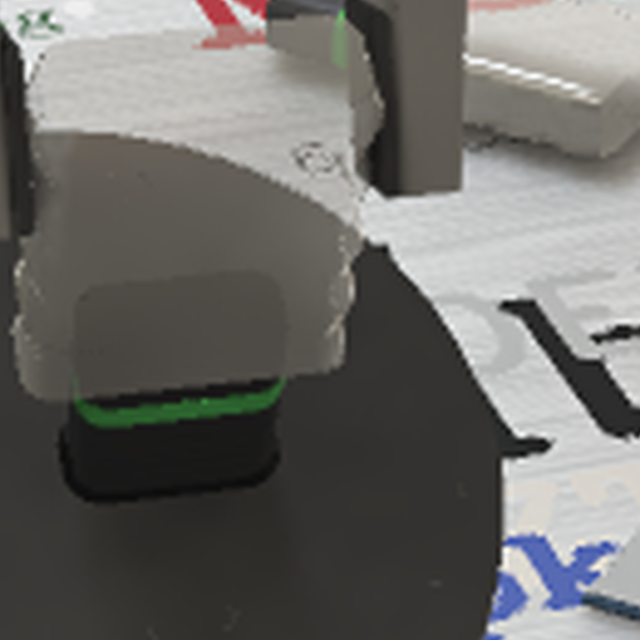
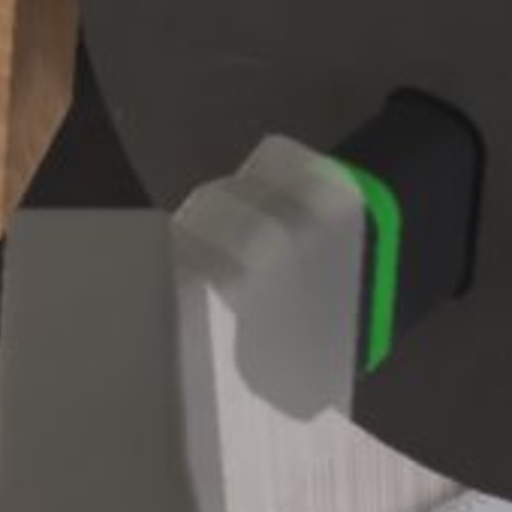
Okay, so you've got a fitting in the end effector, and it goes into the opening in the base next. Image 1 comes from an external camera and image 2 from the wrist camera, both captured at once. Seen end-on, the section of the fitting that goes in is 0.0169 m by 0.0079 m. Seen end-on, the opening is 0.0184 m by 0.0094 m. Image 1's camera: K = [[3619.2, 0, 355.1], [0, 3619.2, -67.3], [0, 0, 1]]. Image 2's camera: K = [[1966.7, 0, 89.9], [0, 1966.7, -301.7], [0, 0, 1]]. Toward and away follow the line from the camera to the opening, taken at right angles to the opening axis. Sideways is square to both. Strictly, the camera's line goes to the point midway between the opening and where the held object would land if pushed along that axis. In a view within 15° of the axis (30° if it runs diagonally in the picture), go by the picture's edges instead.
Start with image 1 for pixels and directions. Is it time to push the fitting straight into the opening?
Yes. It's lined up and straight, so push it straight in.
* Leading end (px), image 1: (169, 447)
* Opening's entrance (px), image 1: (169, 448)
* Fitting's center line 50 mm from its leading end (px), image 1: (206, 74)
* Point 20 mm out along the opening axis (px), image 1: (182, 311)
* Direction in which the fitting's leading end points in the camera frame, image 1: [-0.09, 0.65, 0.75]
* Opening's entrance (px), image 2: (428, 193)
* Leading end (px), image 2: (427, 194)
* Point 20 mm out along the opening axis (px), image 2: (271, 325)
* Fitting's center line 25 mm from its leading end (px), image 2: (226, 363)
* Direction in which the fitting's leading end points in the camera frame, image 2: [0.68, -0.31, 0.67]
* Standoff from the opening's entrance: 0 mm
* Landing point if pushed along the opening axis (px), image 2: (428, 193)
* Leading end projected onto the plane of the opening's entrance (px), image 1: (169, 448)
